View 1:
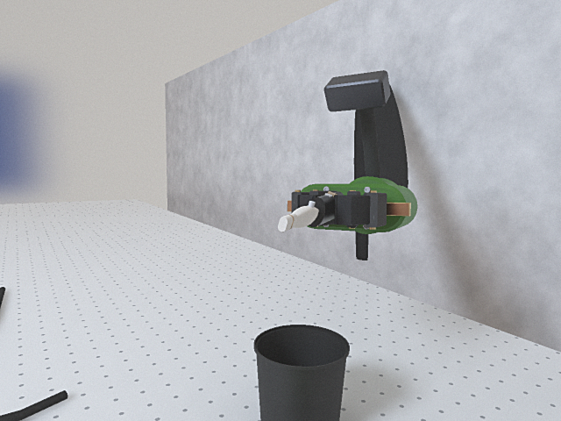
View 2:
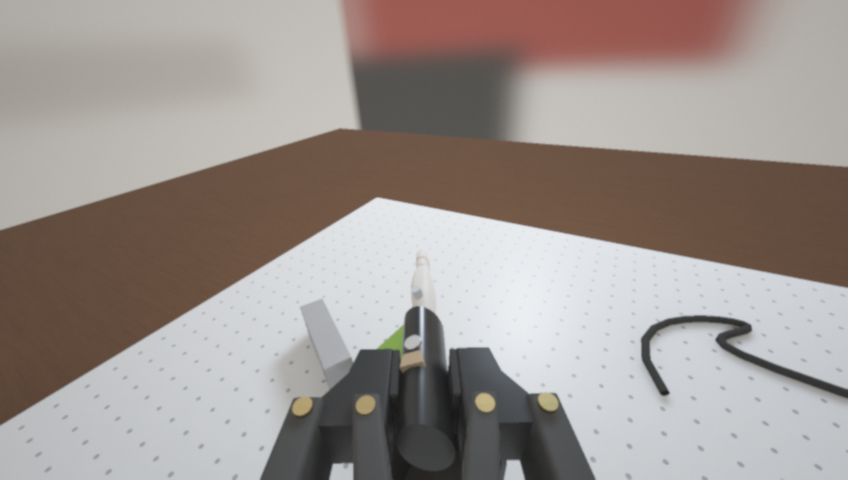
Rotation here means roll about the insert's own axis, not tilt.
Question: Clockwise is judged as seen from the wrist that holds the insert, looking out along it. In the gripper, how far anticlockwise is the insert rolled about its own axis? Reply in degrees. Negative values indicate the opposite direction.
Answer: 19
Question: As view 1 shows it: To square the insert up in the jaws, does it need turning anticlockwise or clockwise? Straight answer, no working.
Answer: Anticlockwise
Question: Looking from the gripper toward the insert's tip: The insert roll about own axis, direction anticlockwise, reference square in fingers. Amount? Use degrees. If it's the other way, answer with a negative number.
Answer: 19
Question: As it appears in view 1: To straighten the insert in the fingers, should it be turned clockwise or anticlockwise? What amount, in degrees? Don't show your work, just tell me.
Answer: 19 deg anticlockwise
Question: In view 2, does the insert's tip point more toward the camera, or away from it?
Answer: Away
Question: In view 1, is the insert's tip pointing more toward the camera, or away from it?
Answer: Toward
